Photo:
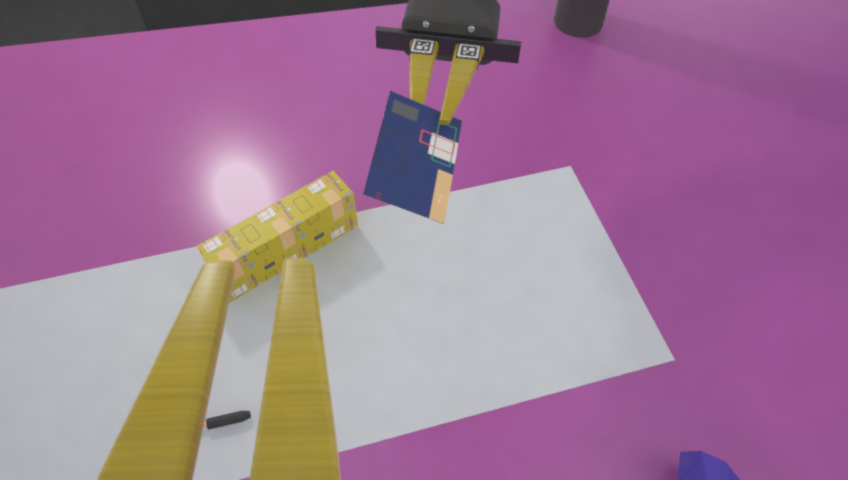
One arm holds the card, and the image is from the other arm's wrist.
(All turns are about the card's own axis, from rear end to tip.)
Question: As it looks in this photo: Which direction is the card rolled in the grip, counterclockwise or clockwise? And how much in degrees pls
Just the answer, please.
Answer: clockwise, 23 degrees
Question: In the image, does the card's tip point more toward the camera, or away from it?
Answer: toward
